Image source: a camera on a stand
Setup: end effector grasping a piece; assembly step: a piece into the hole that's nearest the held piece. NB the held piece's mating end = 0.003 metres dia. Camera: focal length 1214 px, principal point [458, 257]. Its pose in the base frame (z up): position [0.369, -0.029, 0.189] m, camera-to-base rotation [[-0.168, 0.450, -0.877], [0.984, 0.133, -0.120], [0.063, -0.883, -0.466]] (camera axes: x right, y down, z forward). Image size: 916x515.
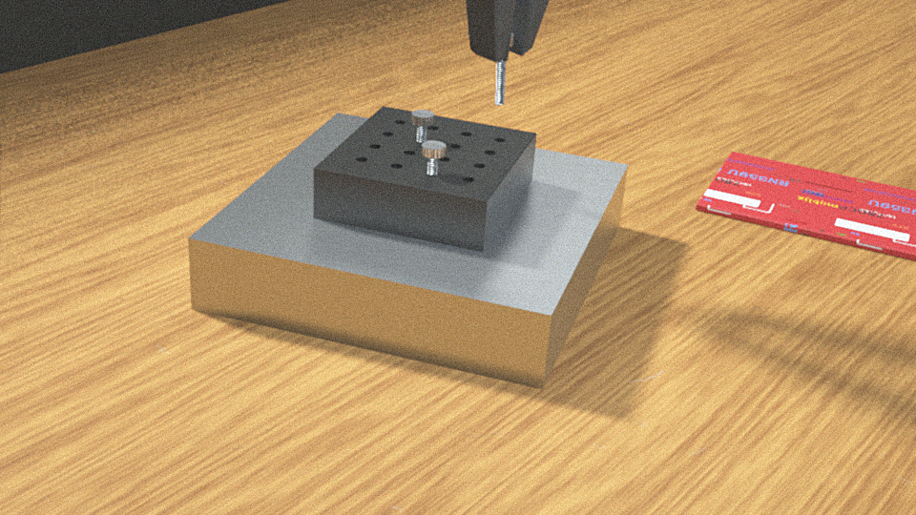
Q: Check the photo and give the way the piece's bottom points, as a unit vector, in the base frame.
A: [-0.10, 0.03, -0.99]
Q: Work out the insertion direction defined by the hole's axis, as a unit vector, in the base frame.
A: [0.00, 0.00, -1.00]
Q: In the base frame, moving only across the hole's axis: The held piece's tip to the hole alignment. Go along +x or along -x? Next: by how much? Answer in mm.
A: 0 mm
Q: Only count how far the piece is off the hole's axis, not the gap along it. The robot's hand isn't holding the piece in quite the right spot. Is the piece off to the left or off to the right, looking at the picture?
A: It's off to the left.
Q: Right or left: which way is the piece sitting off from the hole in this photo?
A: left
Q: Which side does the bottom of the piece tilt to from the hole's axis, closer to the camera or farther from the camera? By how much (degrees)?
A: Farther, 5.3°
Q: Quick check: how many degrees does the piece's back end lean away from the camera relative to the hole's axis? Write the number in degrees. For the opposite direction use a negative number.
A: -5.3
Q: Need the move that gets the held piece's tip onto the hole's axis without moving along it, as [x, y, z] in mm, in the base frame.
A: [-0.2, 1.0, 0.0]
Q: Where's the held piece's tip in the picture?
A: [499, 103]
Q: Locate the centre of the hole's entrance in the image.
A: [500, 140]
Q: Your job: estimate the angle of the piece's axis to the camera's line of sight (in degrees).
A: 64.3°
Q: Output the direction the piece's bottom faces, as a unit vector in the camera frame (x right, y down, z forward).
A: [-0.01, 0.84, 0.54]
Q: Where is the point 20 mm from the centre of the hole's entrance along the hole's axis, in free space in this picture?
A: [505, 81]
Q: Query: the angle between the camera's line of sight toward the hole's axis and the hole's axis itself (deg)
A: 67.9°
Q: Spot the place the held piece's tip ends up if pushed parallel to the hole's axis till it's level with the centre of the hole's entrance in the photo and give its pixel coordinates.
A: [496, 139]
